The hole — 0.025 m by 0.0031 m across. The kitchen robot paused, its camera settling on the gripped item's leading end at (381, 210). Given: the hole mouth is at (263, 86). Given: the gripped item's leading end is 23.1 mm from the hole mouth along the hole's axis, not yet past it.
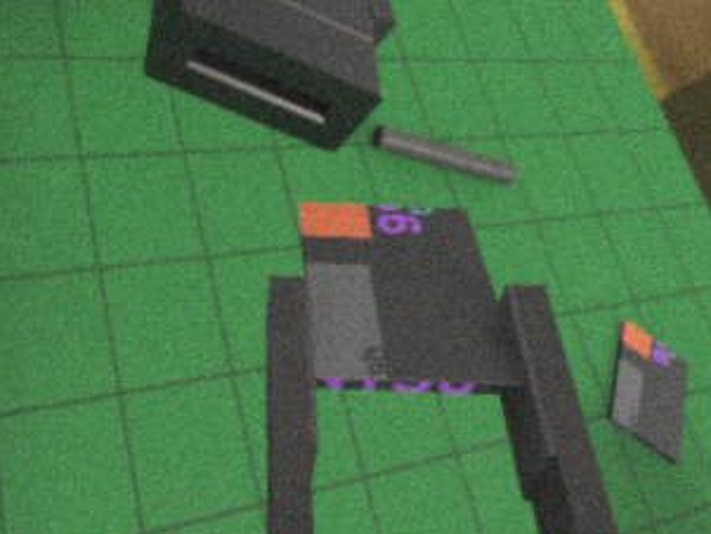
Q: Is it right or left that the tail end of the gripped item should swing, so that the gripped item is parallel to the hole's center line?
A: Left
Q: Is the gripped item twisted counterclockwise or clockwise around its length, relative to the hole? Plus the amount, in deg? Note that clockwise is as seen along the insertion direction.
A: Counterclockwise, 27 degrees
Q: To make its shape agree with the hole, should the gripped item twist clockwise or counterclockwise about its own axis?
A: Clockwise
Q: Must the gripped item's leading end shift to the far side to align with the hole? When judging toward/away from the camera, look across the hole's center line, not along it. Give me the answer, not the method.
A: No
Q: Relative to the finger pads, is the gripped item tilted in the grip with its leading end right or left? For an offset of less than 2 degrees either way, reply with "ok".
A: ok
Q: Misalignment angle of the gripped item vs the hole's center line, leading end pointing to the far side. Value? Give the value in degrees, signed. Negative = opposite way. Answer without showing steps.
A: 12
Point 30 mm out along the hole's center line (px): (261, 233)
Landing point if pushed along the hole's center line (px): (368, 101)
